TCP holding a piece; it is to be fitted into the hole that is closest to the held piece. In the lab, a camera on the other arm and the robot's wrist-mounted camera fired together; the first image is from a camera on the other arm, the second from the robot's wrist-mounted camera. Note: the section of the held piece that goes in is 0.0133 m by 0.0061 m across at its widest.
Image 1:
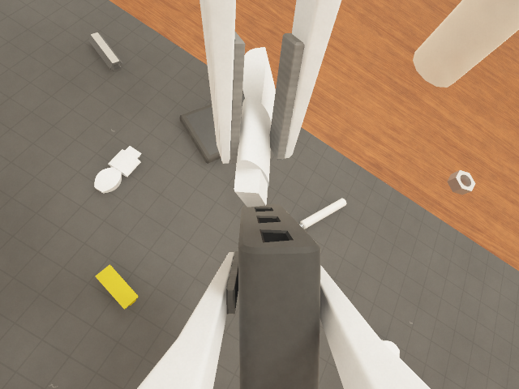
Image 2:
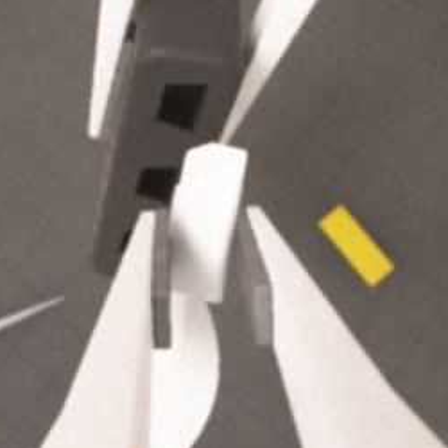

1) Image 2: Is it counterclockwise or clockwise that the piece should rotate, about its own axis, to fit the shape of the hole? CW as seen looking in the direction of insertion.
counterclockwise
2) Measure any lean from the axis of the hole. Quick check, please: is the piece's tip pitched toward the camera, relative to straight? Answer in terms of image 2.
Yes
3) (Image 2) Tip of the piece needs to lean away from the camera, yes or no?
Yes
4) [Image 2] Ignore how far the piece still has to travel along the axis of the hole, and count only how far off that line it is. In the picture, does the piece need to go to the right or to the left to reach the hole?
It needs to go to the left.
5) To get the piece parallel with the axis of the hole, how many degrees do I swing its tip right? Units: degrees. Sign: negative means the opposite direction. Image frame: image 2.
-10
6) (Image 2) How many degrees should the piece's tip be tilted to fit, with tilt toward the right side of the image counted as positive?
-10°
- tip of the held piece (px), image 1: (251, 199)
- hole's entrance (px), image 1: (275, 235)
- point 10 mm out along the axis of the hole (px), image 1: (275, 199)
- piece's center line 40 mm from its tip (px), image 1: (260, 80)
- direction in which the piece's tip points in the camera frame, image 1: [-0.06, 0.94, -0.35]
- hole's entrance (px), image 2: (180, 108)
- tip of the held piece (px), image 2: (214, 151)
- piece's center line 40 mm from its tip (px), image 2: (167, 390)
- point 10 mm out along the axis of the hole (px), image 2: (177, 149)
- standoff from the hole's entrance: 10.0 mm
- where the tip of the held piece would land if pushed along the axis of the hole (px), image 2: (214, 110)
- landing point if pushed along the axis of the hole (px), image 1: (252, 236)
